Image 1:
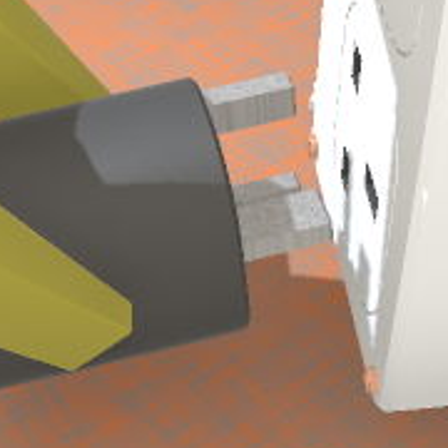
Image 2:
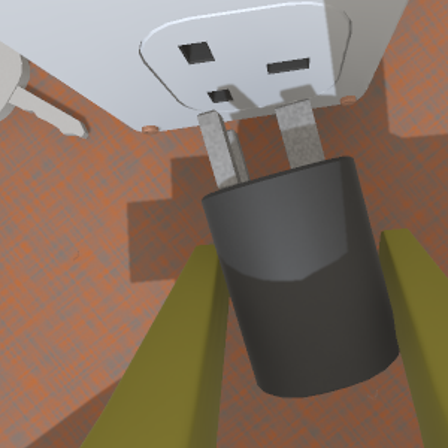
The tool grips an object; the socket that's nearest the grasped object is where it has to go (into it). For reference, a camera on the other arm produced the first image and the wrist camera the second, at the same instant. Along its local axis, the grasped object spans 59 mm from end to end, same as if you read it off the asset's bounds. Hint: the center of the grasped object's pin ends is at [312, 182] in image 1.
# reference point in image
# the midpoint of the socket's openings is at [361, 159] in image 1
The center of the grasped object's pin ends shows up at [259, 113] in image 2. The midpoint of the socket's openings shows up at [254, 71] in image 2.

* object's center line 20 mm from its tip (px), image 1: [191, 211]
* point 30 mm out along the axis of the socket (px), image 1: [173, 171]
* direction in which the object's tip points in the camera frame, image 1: [0.97, -0.23, 0.12]
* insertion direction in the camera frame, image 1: [0.99, -0.07, 0.10]
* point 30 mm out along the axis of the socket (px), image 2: [274, 208]
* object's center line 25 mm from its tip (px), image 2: [289, 218]
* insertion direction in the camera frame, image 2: [-0.15, -0.99, 0.00]
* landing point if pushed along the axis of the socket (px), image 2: [254, 80]
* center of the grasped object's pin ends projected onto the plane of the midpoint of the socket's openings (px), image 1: [358, 179]
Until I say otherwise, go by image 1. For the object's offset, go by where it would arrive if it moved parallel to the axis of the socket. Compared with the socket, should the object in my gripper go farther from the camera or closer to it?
It should go closer to the camera.
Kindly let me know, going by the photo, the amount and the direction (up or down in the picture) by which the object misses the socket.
Down, 3 mm
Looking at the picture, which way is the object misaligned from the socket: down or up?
Down
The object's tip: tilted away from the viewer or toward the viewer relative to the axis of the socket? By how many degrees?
1° away
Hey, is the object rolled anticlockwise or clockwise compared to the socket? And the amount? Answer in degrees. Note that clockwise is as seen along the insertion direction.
1° anticlockwise
